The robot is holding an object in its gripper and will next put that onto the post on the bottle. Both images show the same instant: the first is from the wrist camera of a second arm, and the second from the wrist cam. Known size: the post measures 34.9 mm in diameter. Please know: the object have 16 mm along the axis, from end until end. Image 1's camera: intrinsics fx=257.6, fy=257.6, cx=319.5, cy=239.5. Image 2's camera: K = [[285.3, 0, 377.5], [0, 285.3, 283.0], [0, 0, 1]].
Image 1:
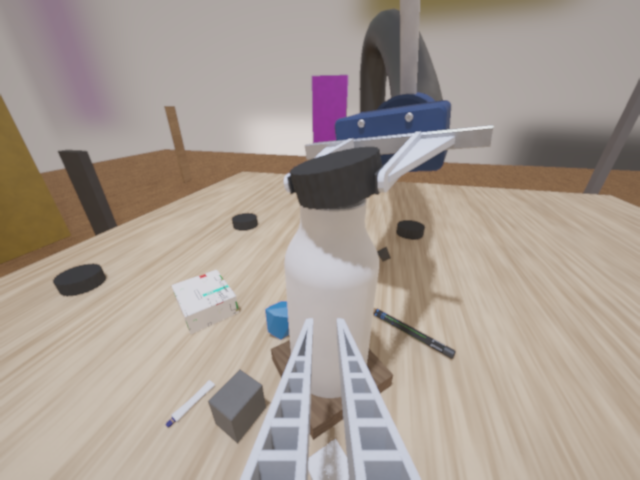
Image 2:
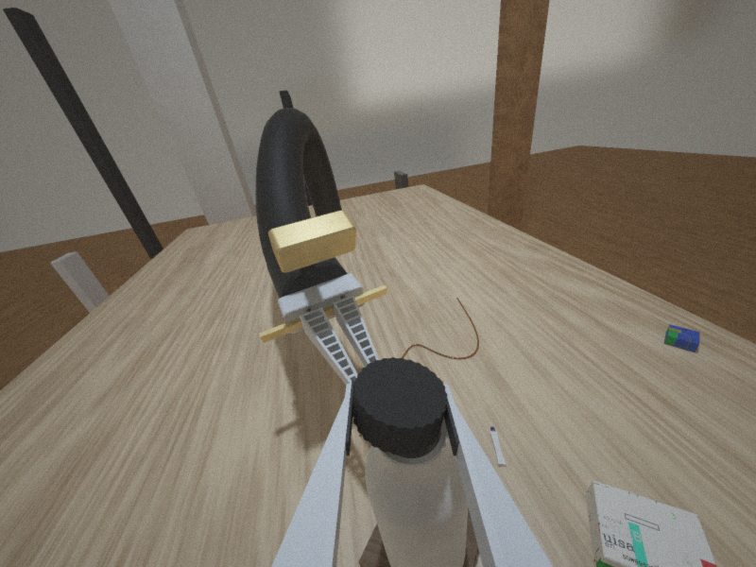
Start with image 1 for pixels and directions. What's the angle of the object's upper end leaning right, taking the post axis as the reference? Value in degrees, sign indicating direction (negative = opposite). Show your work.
Bottom at (340, 191)
10 mm back along its center line: (335, 171)
If it were straight, that would be at (341, 170)
The difference has a component of 5.2 px left
At about 2.13 px/mm, that's 5.2 / 2.13 = 2.4 mm
Its upper end leans asin(2.4 / 10) = 14° that way, so its bottom points right
Answer: -14

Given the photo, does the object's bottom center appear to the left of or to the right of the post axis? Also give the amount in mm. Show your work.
Bottom at (340, 191), post at (333, 197)
Gap along the axis ≈ 5.3 mm
Pushed straight on, it lands at (339, 202)
Its miss has a component of 7.0 px right
Scale that way ≈ 1.97 px/mm
Offset = 7.0 / 1.97 = 3.6 mm
Answer: right, 3.6 mm

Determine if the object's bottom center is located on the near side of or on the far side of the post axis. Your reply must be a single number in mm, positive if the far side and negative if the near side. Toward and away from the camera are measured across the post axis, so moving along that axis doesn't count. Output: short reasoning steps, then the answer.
Image 1: bottom at (340, 191), post at (333, 197)
Image 2: bottom at (396, 412), post at (410, 426)
Let g be the gap along the axis, d the offset away from image 1's camera, and s the offset to the right in image 1
s ≈ 3.6 mm
In image 1 it looks 3.0 mm out along the axis: 0.95 g + 0.31 d = 3.0
In image 2 it looks 6.6 mm out along the axis: 0.54 g - 0.78 d - 0.32 s = 6.6
Solving: g = 5.2 mm, d = -6.3 mm
Answer: -6.3

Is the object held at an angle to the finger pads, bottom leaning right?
yes
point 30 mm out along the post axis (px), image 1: (334, 135)
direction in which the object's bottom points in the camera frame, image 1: [0.25, 0.86, 0.44]
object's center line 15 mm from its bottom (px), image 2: (400, 388)
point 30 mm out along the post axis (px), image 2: (405, 383)
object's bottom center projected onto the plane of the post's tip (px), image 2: (397, 419)
